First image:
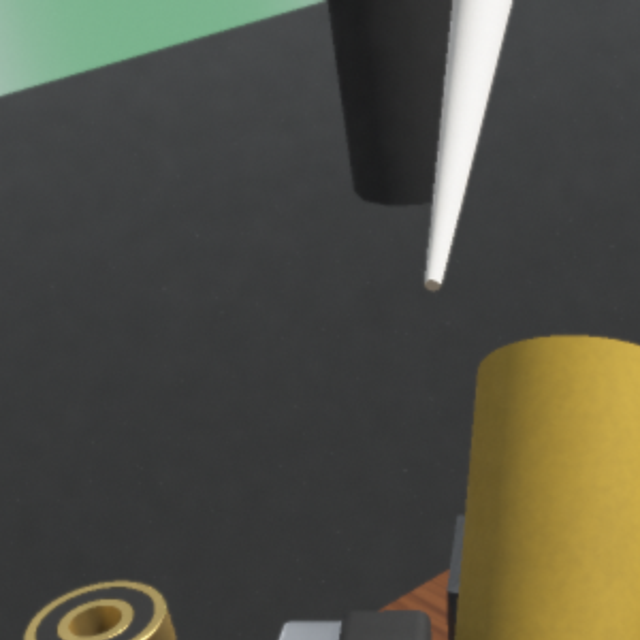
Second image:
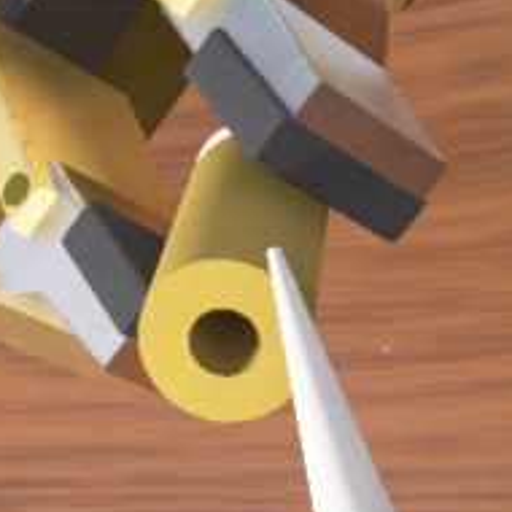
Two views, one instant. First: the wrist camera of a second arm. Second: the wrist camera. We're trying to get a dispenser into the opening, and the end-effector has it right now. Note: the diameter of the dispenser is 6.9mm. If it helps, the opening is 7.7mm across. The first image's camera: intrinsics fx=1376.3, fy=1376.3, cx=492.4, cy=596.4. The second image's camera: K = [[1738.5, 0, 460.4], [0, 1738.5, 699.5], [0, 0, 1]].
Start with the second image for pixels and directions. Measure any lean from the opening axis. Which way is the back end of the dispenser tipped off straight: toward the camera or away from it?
The back end is tipped away from the camera.
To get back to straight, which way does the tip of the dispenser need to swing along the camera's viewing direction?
Away from the camera
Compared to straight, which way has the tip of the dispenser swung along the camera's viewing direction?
Toward the camera
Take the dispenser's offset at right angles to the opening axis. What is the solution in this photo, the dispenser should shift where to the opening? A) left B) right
A
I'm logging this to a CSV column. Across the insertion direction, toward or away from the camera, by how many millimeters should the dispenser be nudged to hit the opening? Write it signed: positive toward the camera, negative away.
-13
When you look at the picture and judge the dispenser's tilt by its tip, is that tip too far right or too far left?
The tip is too far left.
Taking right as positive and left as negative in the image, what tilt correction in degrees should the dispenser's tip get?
15°
